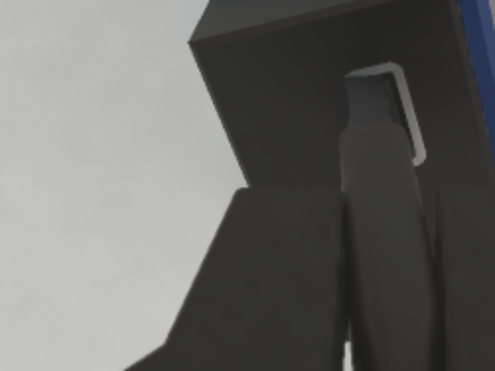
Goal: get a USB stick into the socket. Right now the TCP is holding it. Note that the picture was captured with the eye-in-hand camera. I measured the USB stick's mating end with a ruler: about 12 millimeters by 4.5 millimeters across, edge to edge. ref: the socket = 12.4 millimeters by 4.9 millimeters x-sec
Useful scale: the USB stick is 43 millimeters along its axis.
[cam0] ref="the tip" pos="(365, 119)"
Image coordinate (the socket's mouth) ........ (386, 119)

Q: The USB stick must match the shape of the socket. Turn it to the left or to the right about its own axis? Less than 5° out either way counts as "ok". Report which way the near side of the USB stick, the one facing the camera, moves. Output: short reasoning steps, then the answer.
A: Across its tip, its midline runs from (345, 120) to (384, 118)
Matched to the socket, that would run from (346, 124) to (383, 114)
So it's rolled about 15° to the right
So: Left
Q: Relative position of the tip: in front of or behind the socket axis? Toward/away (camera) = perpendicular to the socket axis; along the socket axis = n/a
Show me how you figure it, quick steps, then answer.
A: Tip at (365, 119), socket at (386, 119)
Gap along the axis ≈ 4.0 mm
Pushed straight in, it lands at (365, 103)
Its miss has a component of 15.8 px toward the viewer
Scale that way ≈ 7.27 px/mm
Offset = 15.8 / 7.27 = 2.2 mm
So: In front
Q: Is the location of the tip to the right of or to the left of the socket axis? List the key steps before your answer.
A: Tip at (365, 119), socket at (386, 119)
Gap along the axis ≈ 4.0 mm
Pushed straight in, it lands at (365, 103)
Its miss has a component of 21.0 px to the left
Scale that way ≈ 8.23 px/mm
Offset = 21.0 / 8.23 = 2.6 mm
So: Left
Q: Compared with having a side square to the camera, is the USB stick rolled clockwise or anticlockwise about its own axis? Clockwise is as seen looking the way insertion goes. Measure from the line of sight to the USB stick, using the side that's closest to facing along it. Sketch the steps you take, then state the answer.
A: Across its tip, its midline runs from (345, 120) to (384, 118)
Square to the camera, that would run from (345, 121) to (384, 116)
So it's rolled about 6° clockwise
So: Clockwise
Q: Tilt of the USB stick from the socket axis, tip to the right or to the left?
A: Left
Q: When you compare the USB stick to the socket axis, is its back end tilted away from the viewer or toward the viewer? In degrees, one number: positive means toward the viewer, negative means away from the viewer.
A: -5
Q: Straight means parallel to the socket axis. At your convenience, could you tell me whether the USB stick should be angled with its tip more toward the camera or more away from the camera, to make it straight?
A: Away
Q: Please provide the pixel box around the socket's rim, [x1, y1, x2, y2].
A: [353, 70, 417, 165]
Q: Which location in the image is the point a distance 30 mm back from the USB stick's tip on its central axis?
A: (390, 307)
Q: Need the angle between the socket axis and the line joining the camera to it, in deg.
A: 29°
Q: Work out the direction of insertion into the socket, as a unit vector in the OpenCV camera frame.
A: [0.00, -0.52, 0.85]
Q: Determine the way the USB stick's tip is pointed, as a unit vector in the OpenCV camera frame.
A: [-0.10, -0.59, 0.80]
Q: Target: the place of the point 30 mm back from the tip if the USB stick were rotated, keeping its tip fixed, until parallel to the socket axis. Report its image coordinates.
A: (355, 287)
